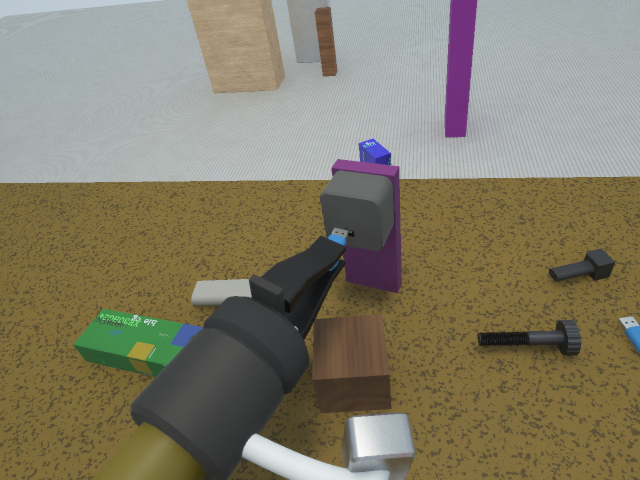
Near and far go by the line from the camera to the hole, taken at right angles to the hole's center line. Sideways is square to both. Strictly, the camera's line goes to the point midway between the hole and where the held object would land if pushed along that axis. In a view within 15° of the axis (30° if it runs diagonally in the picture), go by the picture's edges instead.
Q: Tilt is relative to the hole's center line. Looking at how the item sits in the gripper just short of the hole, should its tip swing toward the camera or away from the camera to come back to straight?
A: Its tip should swing 7° toward the camera.
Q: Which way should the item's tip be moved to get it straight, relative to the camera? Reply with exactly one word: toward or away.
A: toward
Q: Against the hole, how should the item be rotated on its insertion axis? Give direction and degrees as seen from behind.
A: Anticlockwise 9°
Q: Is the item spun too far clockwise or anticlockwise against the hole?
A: clockwise
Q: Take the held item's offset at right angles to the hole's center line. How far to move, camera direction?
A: 7.7 mm away from the camera.
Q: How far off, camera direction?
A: 7.7 mm too close to the camera.
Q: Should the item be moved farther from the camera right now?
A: Yes
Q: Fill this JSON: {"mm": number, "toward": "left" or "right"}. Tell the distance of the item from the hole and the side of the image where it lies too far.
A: {"mm": 4.6, "toward": "left"}
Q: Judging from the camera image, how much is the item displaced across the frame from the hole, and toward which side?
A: 4.6 mm toward the left
